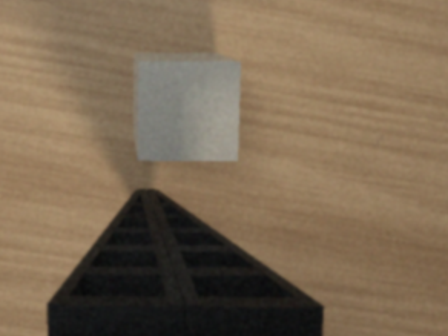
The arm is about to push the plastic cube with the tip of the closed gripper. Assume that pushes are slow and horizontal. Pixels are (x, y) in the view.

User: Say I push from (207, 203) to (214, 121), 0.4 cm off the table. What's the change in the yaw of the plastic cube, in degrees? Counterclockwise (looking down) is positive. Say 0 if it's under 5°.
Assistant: 20
